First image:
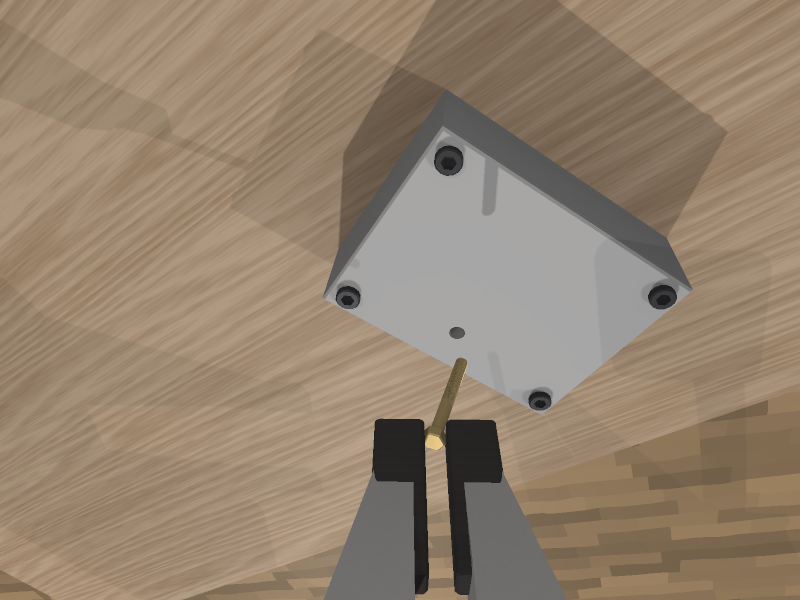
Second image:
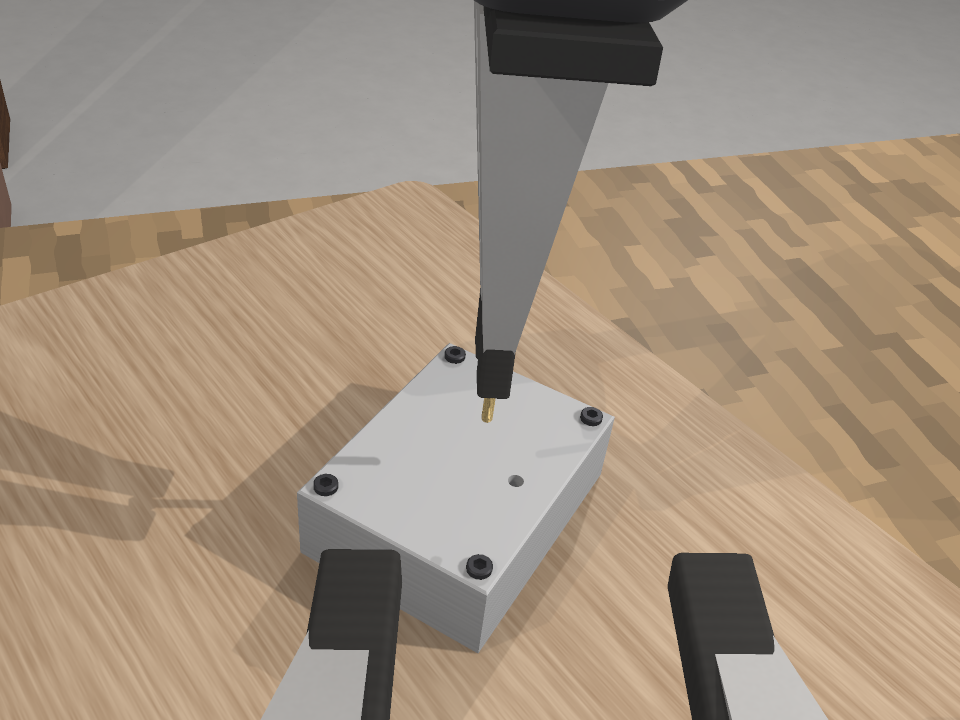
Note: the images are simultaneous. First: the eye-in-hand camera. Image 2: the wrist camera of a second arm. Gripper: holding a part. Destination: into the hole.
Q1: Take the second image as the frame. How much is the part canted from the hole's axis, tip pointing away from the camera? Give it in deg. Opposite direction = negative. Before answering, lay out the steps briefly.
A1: Tip at (486, 418)
10 mm back along its center line: (490, 396)
If it were straight, that would be at (490, 390)
The difference has a component of 6.0 px toward the camera
At about 2.66 px/mm, that's 6.0 / 2.66 = 2.3 mm
Its tail end leans asin(2.3 / 10) = 13° that way, so its tip points away from the camera
So: 13
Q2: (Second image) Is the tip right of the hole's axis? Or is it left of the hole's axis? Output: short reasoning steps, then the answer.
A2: Tip at (486, 418), hole at (515, 480)
Gap along the axis ≈ 22.7 mm
Pushed straight in, it lands at (479, 477)
Its miss has a component of 36.6 px left
Scale that way ≈ 3.61 px/mm
Offset = 36.6 / 3.61 = 10.1 mm
So: left
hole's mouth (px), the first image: (457, 333)
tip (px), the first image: (461, 362)
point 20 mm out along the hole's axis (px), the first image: (455, 383)
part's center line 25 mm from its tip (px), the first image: (433, 439)
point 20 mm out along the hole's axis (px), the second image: (524, 429)
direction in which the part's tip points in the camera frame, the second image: [-0.07, 0.59, 0.80]
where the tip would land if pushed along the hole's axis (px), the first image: (462, 304)
